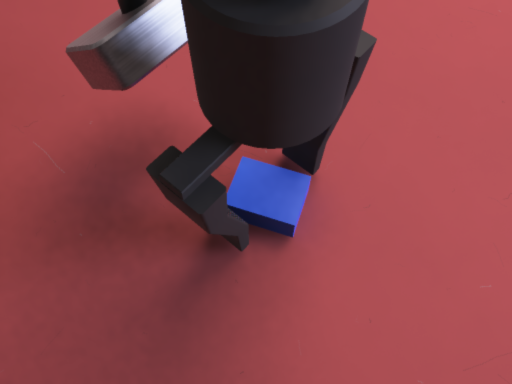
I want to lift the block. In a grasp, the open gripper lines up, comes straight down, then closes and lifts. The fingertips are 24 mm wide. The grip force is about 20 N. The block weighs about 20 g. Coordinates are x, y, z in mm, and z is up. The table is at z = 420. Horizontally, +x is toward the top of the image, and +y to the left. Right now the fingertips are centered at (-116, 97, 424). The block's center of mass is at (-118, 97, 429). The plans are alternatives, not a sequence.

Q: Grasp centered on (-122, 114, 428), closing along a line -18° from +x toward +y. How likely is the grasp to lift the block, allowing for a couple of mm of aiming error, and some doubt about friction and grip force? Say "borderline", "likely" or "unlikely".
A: likely

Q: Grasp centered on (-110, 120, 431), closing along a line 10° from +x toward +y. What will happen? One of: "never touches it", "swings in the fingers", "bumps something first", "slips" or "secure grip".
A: slips

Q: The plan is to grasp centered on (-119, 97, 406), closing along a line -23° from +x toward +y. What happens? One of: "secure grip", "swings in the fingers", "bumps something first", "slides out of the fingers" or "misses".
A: bumps something first

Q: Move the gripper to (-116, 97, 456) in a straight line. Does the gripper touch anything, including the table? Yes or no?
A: No

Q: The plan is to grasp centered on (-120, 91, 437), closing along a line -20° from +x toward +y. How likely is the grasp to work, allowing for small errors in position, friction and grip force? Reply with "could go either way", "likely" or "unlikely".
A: could go either way

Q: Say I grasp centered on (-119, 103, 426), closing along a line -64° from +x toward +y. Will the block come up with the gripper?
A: No

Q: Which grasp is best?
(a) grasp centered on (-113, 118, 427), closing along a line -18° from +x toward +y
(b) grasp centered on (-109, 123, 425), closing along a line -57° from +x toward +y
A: (a)

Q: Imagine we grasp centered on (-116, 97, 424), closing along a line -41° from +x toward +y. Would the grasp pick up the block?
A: Yes

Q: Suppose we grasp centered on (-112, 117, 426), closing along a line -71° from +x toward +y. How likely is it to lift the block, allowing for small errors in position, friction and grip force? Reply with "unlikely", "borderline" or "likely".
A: unlikely
